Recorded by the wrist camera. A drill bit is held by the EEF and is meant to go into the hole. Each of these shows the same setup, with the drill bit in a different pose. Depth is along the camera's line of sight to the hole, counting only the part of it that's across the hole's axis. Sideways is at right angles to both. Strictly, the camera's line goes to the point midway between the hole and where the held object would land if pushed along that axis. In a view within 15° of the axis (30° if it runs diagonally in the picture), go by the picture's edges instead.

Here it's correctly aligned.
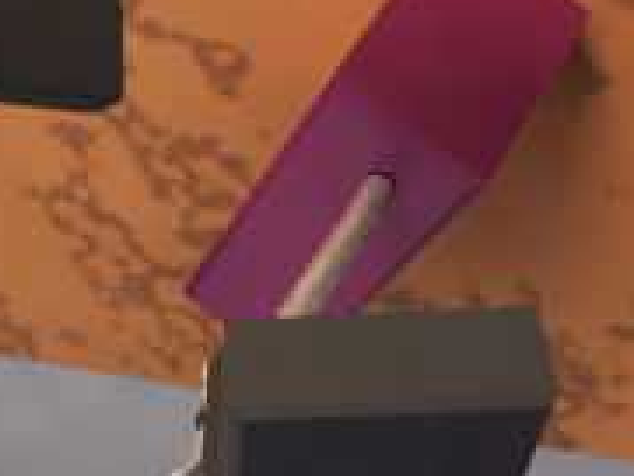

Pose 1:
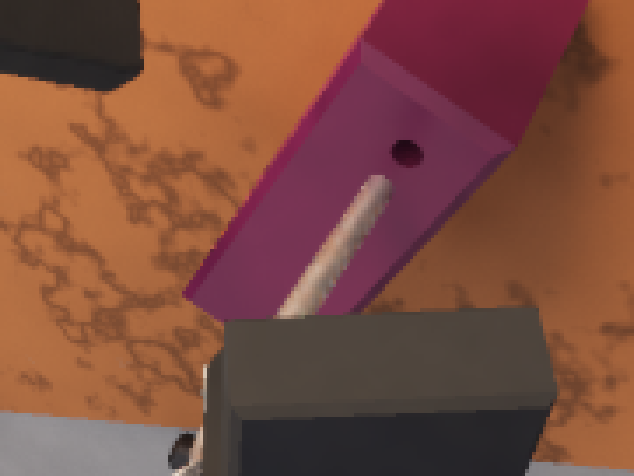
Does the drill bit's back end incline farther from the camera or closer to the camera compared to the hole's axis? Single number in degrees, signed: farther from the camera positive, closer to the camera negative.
+6

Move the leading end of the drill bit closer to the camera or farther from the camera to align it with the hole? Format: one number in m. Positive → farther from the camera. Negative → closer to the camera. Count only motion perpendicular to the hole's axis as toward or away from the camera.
-0.0037
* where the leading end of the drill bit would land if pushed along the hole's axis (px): (389, 171)

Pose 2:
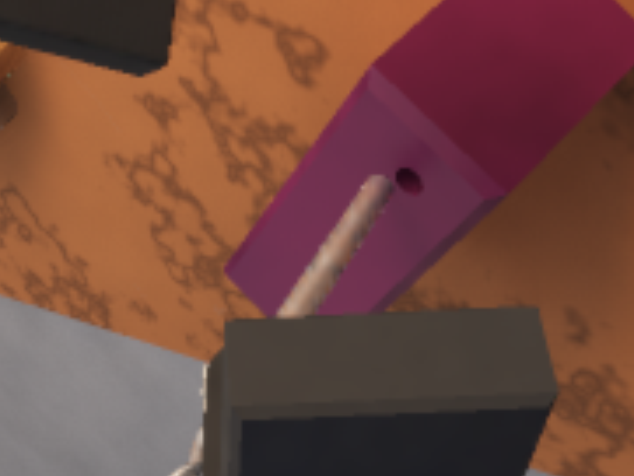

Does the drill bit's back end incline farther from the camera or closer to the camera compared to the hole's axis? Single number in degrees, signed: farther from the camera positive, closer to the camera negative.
-4

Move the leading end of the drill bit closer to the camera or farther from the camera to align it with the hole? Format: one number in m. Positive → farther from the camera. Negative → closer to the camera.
-0.0010
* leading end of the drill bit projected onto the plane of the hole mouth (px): (393, 173)

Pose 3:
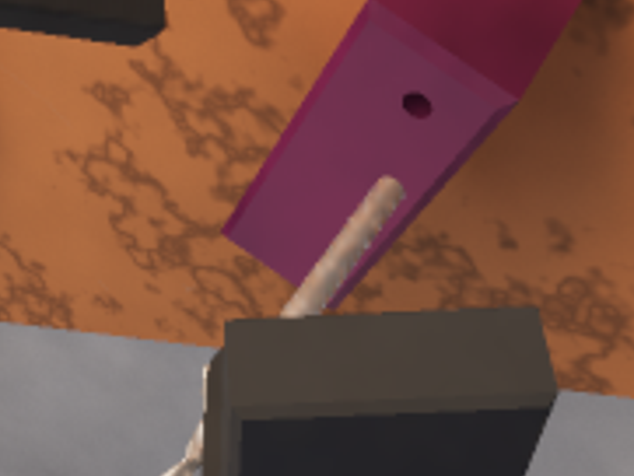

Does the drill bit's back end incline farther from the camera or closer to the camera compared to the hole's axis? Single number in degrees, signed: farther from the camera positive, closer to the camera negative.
+1

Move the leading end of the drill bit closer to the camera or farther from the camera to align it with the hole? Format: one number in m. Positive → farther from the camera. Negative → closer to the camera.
0.0000
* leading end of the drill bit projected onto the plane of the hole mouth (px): (437, 118)

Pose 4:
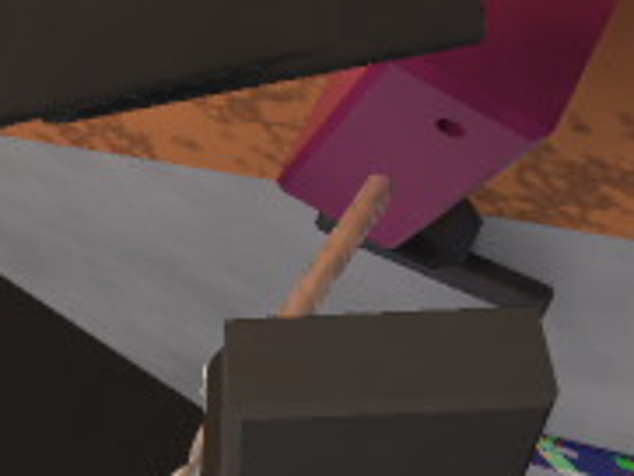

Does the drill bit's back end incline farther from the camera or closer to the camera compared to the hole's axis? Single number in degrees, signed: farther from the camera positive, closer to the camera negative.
-19

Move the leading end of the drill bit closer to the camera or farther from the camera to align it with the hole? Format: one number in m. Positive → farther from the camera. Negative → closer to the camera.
+0.0003
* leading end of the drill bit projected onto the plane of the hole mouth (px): (418, 112)

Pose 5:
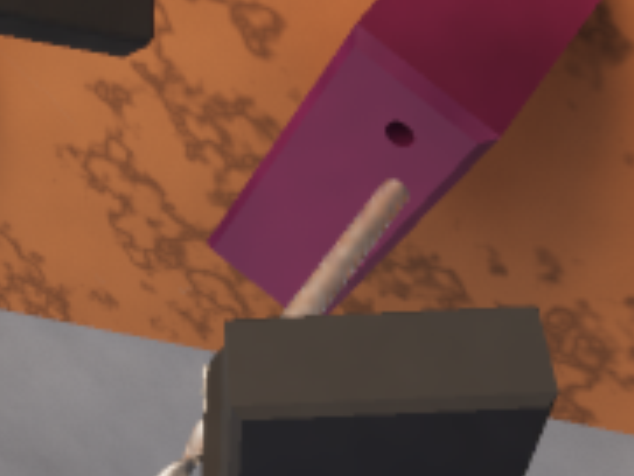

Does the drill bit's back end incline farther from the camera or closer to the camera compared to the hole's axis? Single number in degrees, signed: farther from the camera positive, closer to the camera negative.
0

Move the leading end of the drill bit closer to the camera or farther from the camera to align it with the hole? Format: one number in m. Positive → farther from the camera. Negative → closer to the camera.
+0.0015
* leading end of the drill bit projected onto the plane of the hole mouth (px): (429, 146)
